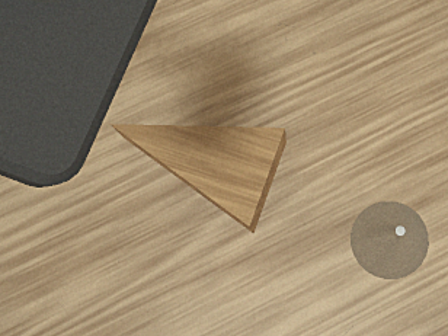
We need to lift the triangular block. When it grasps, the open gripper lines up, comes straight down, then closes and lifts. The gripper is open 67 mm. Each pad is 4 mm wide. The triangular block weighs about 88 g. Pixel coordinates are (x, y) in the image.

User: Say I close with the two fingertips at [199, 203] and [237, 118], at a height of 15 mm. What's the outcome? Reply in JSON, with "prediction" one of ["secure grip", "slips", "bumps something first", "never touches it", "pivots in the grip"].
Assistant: {"prediction": "secure grip"}
